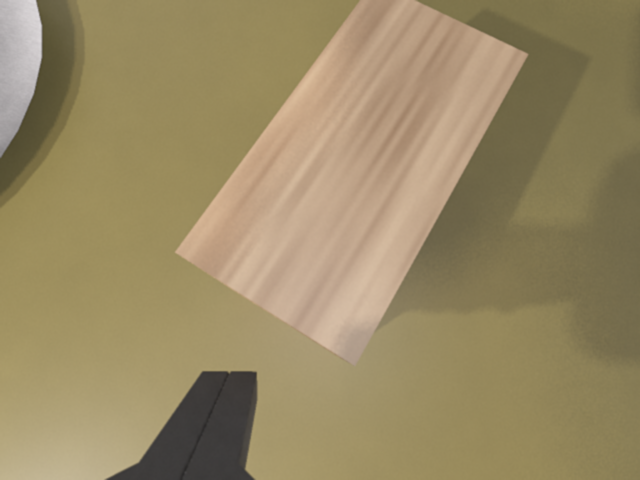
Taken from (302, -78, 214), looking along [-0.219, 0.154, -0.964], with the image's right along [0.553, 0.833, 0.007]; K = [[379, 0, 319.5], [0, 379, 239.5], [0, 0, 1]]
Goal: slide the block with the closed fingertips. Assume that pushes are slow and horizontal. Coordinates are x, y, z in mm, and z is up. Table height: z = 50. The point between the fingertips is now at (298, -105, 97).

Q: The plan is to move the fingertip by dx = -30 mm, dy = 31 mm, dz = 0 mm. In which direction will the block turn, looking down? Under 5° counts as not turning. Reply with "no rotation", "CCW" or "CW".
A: CW

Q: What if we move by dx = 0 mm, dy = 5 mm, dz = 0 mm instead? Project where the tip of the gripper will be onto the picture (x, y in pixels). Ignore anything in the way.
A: (245, 375)

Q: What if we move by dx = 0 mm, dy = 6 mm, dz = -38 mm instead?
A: (264, 366)

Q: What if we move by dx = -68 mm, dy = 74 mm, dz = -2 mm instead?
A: (314, 101)

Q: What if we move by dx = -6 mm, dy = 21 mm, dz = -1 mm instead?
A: (280, 326)

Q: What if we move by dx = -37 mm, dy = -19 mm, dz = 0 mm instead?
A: (114, 315)
